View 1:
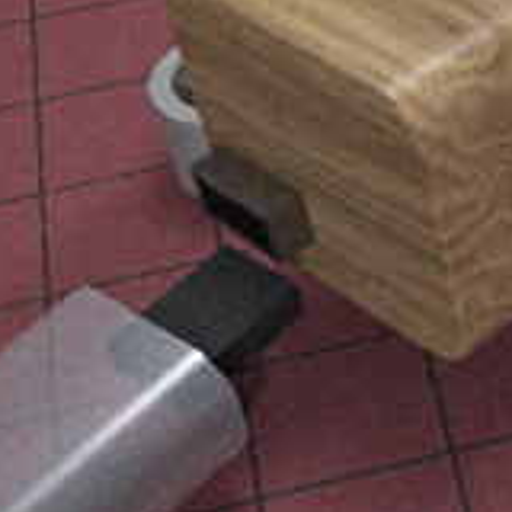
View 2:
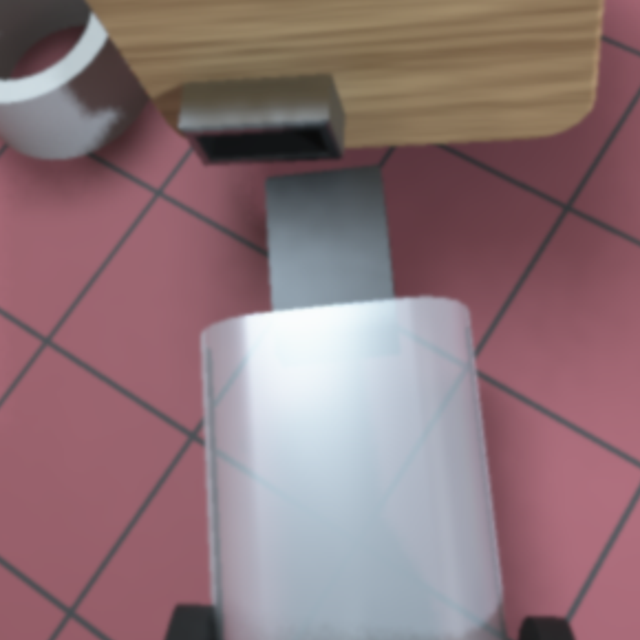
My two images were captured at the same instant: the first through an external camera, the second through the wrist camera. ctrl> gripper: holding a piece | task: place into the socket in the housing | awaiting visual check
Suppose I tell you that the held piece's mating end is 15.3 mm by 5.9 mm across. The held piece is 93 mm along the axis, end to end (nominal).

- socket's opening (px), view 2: (263, 145)
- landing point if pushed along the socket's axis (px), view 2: (325, 172)
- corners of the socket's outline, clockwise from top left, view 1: (197, 179), (260, 220), (270, 252), (207, 211)
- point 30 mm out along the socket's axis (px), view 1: (64, 323)
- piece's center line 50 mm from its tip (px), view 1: (8, 495)

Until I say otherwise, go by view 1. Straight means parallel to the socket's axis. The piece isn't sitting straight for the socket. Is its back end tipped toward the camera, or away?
Toward
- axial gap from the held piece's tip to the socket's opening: 1.1 mm
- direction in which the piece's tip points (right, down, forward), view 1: [0.59, -0.61, 0.52]

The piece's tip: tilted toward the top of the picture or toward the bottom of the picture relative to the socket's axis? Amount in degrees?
up, 6°

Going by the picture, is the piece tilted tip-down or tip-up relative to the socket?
tip-up
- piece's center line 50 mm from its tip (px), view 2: (356, 562)
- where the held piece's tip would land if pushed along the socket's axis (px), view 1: (272, 273)
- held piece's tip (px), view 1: (266, 276)
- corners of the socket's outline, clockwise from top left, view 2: (196, 136), (317, 130), (327, 154), (211, 160)
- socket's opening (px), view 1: (233, 215)
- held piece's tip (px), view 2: (325, 179)

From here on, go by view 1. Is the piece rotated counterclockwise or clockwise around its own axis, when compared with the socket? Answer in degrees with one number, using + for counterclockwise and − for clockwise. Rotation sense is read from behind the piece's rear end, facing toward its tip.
-4
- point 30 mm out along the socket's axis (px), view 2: (245, 371)

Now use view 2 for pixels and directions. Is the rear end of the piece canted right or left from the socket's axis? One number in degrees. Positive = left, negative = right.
-7

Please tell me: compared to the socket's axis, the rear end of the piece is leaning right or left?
right
